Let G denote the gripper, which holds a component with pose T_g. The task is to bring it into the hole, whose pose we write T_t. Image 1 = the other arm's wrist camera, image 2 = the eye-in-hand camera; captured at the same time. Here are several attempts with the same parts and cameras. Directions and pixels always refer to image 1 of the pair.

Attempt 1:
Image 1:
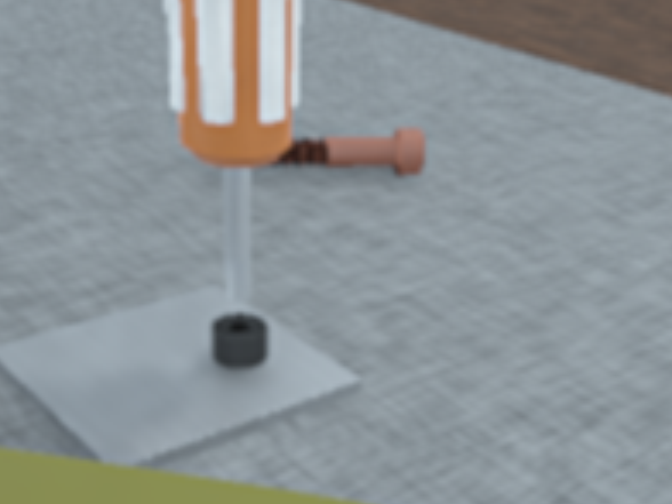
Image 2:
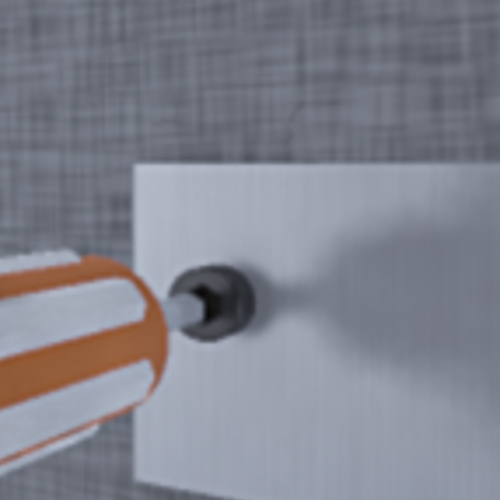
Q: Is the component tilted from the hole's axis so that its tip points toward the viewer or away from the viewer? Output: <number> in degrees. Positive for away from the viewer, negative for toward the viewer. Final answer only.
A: 0.0
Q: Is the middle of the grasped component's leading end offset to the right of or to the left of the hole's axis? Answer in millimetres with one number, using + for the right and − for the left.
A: 0
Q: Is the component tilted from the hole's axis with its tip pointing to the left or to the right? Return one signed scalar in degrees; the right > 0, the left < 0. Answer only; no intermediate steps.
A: 0.0
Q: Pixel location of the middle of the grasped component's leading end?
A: (238, 297)
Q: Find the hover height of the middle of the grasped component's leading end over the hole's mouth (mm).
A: 7 mm

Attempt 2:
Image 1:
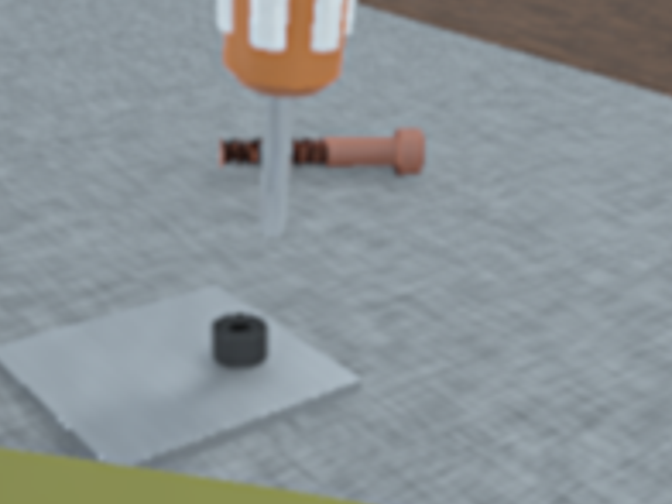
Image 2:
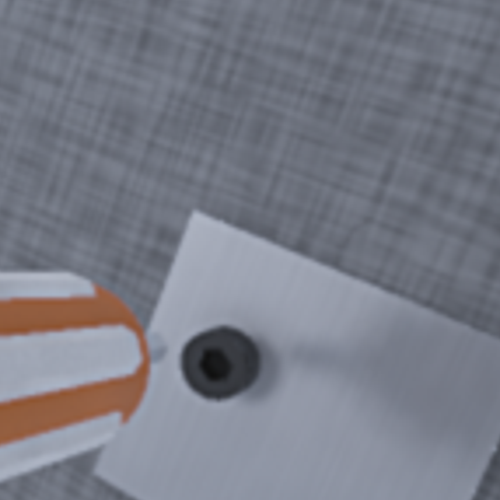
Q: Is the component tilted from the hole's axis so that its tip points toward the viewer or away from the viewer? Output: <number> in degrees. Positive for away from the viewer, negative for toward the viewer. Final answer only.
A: +5.8
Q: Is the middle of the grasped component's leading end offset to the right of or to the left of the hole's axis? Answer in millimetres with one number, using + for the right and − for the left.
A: +7
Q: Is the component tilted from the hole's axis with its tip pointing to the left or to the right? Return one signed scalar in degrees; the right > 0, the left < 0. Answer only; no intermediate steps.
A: -3.3
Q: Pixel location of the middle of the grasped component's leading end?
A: (271, 231)
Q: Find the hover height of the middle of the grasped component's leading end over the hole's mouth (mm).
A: 23 mm

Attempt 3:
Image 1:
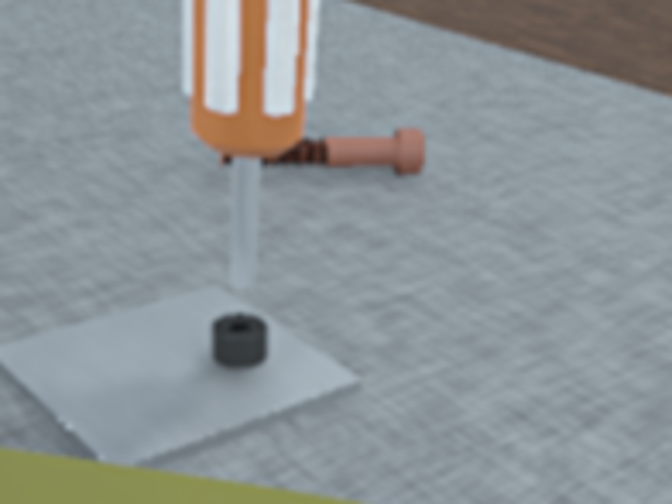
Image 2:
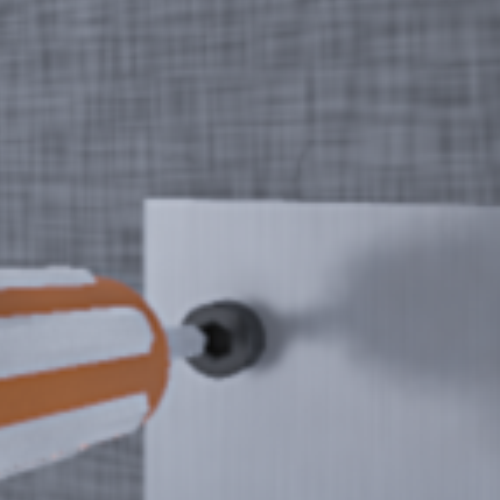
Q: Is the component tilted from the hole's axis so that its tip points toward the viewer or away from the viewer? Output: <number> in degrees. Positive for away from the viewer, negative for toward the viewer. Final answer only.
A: +3.1
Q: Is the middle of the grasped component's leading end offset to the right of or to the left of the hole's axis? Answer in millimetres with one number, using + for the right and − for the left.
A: +1
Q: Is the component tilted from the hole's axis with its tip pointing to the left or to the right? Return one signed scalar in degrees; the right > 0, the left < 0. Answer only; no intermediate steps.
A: -2.1
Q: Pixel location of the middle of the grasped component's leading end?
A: (243, 285)
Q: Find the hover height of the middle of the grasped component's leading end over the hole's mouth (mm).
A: 10 mm
